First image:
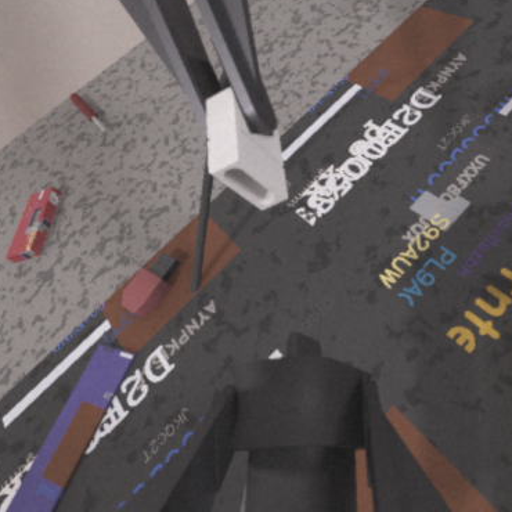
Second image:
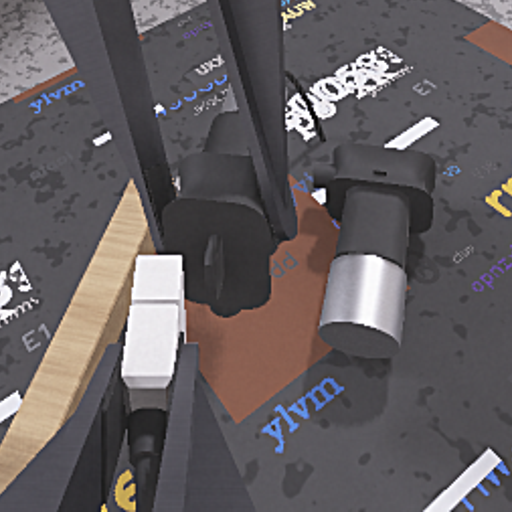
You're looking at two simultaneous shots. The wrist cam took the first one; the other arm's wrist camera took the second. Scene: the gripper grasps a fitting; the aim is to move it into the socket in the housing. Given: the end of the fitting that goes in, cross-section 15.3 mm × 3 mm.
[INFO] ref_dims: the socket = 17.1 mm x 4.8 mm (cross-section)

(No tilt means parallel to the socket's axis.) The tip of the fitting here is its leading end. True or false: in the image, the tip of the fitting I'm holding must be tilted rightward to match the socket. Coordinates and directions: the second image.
True
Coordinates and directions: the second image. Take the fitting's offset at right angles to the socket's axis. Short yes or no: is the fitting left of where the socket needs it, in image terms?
No
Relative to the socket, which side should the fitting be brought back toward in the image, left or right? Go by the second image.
Left
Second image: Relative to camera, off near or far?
Far
